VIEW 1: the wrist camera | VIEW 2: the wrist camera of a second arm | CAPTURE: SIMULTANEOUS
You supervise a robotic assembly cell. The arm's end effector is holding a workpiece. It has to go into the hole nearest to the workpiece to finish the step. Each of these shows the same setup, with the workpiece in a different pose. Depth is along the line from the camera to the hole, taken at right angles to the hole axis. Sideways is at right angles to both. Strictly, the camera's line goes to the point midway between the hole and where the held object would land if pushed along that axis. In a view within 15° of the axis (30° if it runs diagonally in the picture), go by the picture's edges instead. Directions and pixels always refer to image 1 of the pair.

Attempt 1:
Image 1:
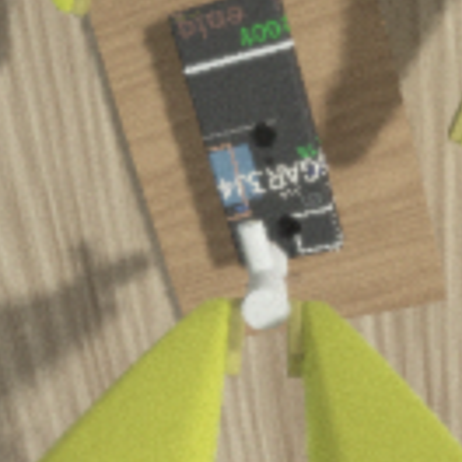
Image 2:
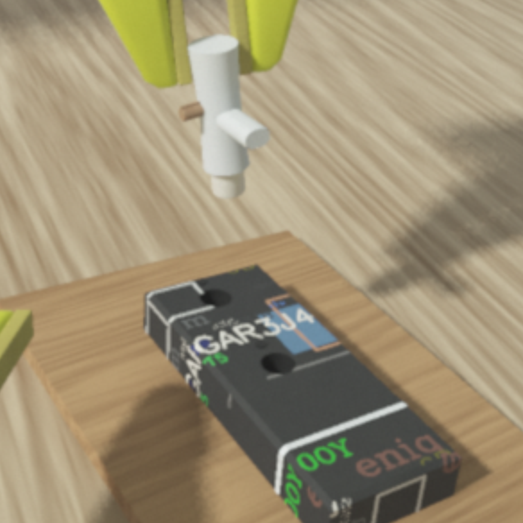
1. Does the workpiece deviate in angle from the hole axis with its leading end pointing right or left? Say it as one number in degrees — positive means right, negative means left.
-8
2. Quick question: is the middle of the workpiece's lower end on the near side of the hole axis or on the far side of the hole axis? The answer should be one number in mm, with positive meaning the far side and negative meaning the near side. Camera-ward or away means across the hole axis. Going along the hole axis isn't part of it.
-1
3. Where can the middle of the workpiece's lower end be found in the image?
(267, 254)
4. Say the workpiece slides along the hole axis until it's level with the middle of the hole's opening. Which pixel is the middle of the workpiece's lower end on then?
(284, 219)

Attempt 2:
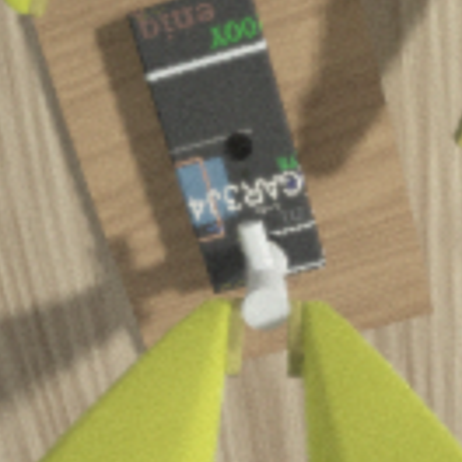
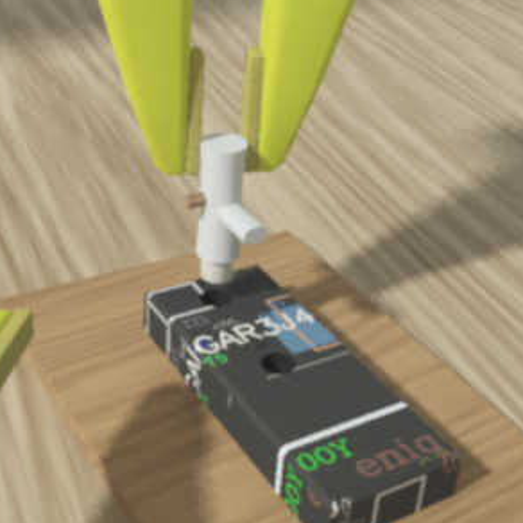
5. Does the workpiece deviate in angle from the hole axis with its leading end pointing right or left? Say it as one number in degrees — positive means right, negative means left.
0
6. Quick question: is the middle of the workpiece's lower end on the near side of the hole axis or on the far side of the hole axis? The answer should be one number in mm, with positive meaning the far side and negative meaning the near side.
0
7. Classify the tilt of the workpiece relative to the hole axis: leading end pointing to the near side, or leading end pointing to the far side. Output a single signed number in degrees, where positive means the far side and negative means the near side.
0
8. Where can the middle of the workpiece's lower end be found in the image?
(266, 254)
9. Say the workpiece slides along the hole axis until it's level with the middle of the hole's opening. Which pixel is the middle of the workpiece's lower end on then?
(267, 246)

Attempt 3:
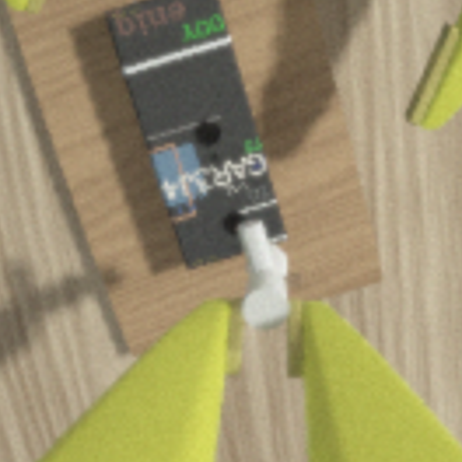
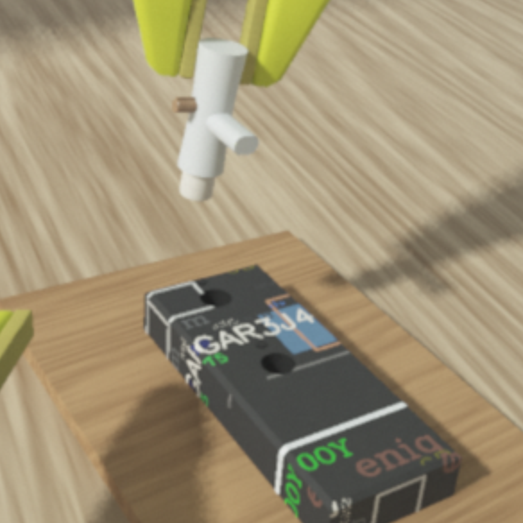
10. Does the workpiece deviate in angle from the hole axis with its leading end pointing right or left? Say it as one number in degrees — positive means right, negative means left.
+8
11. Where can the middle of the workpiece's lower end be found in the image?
(267, 254)
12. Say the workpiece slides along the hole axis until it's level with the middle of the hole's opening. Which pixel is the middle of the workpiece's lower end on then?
(255, 221)

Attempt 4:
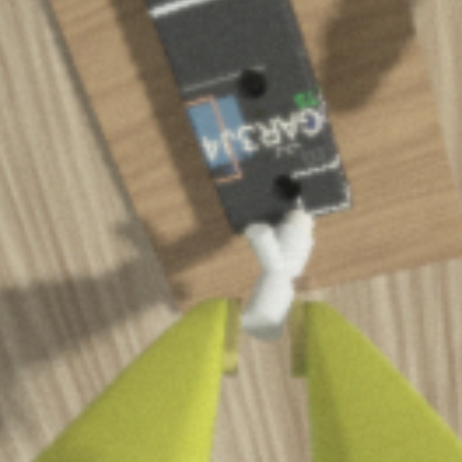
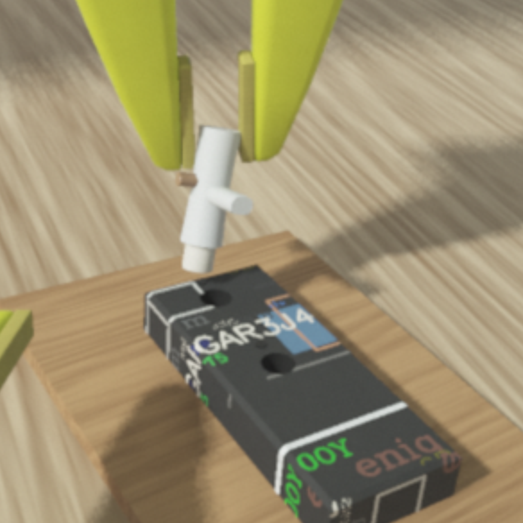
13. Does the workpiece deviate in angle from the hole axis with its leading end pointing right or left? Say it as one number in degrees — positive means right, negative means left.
+8
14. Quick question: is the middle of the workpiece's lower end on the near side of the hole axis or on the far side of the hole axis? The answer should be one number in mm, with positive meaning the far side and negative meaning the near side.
+5
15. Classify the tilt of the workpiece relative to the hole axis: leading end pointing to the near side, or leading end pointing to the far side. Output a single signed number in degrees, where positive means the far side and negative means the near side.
-20
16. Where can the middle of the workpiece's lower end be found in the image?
(299, 220)
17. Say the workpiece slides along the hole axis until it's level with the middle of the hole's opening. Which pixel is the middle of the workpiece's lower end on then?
(300, 212)

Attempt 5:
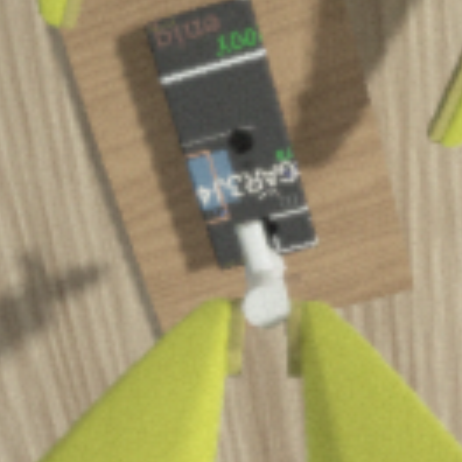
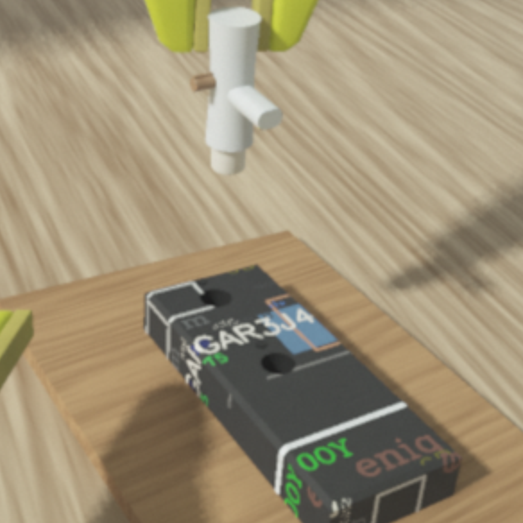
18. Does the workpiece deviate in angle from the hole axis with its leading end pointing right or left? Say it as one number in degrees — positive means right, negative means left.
-2
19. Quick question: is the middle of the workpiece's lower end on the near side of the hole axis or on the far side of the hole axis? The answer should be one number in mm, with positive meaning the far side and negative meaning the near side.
-3
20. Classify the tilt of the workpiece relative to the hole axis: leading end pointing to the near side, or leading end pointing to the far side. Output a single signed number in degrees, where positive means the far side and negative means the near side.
+4
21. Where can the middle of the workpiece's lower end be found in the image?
(263, 260)
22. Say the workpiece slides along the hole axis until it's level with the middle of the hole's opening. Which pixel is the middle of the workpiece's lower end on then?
(265, 215)

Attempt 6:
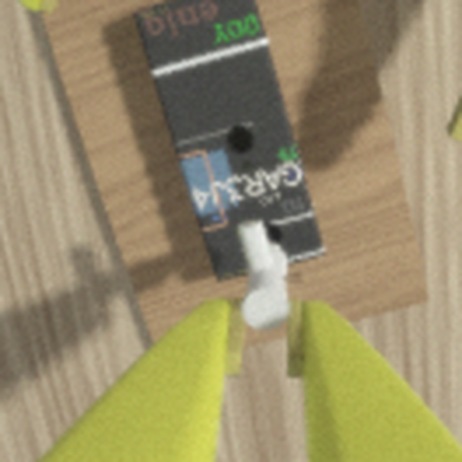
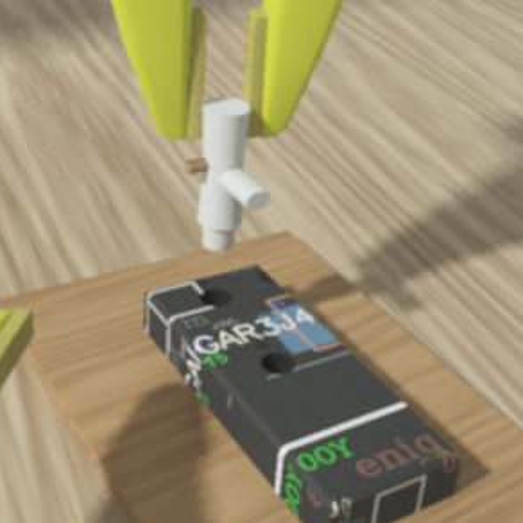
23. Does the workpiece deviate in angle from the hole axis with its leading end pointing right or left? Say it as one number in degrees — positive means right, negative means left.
0
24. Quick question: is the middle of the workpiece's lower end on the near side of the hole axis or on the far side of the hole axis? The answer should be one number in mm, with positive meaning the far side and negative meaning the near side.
0
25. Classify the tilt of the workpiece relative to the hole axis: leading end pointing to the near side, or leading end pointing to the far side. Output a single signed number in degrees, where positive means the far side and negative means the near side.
0
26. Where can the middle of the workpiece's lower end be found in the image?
(267, 254)
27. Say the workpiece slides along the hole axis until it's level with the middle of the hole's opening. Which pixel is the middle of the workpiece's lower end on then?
(268, 235)
